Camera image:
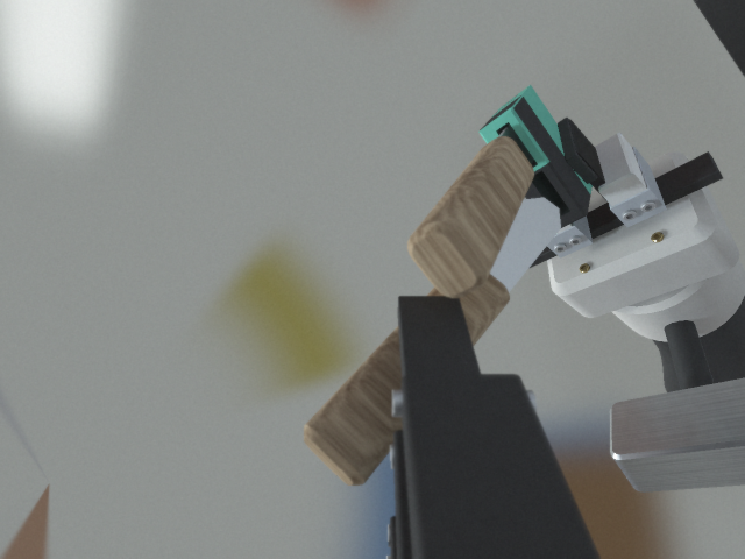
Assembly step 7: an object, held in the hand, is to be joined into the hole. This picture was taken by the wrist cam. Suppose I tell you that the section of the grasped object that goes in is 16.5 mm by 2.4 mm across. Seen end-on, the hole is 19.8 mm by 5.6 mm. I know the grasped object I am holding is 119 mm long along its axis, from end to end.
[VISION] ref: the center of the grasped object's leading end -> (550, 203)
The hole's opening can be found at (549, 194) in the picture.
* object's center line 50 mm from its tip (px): (478, 287)
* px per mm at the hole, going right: 2.7
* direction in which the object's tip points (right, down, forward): [0.64, -0.61, 0.47]
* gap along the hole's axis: 13 mm
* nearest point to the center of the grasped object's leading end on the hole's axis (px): (545, 207)
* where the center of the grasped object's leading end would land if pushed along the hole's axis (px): (554, 191)
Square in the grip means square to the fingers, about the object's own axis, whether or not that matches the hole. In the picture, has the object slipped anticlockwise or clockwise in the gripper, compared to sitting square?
clockwise
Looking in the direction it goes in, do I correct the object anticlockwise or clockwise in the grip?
anticlockwise
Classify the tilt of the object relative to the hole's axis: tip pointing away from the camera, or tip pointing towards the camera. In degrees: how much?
towards, 15°
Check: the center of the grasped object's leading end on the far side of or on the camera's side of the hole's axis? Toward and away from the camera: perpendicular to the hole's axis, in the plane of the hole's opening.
camera's side
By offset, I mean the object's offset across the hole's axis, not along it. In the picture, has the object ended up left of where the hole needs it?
No
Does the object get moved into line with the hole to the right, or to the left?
left
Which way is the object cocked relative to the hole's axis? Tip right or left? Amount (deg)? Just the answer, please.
right, 14°
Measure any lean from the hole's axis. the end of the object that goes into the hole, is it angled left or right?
right
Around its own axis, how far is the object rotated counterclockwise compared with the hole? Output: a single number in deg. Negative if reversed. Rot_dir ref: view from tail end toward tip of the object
23
